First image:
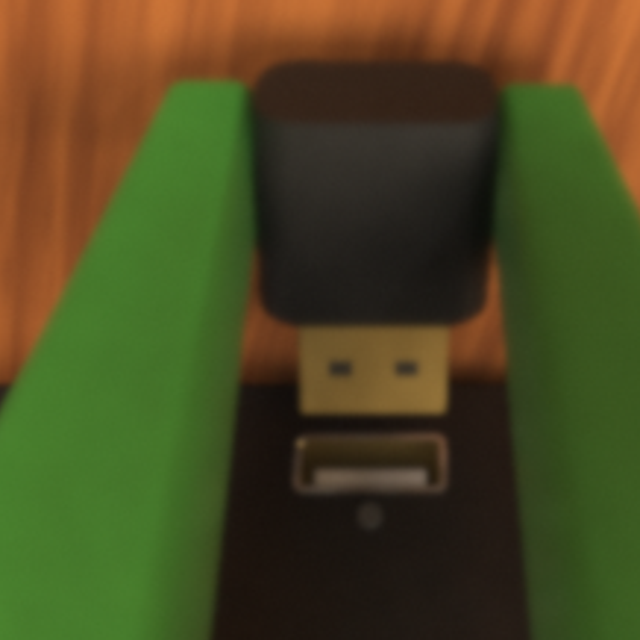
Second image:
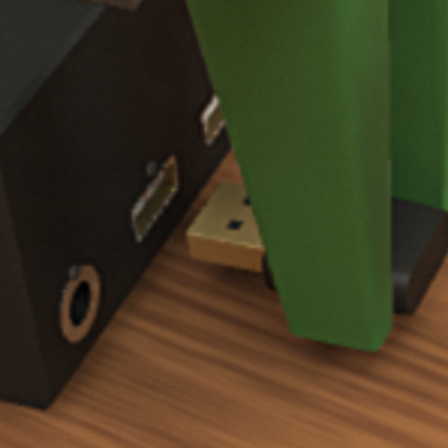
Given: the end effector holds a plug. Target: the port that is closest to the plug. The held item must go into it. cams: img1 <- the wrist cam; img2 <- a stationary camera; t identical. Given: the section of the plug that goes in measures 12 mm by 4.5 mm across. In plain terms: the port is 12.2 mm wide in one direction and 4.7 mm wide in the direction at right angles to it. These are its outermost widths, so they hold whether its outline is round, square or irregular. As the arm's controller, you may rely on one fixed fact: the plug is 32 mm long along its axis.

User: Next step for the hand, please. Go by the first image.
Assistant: Shift the plug 2 mm to the near side. Then guide it straight in.
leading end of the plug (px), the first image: (373, 392)
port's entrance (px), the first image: (370, 463)
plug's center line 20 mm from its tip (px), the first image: (374, 218)
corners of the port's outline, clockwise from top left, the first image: (302, 439), (440, 439), (441, 486), (298, 487)
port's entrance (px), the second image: (155, 198)
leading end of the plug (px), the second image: (205, 218)
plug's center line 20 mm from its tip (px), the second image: (343, 245)
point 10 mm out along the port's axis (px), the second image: (222, 212)
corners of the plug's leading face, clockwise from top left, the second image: (222, 178), (225, 204), (189, 258), (185, 232)
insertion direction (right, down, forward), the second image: [-0.92, -0.20, 0.33]
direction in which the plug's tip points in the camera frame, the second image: [-0.92, -0.20, 0.33]
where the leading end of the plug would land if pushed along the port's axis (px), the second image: (156, 208)
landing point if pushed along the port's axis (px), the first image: (373, 447)

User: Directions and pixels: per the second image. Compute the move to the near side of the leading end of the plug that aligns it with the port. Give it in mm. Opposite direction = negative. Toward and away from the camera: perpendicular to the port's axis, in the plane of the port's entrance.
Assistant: 1

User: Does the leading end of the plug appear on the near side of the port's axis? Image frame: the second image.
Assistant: no

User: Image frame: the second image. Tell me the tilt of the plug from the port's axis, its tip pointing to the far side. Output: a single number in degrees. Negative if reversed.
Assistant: 0

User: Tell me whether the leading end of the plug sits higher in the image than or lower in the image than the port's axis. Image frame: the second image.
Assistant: lower

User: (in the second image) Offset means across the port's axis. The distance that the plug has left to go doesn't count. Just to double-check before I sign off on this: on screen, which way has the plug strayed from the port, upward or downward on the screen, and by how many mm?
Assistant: Downward, 1 mm
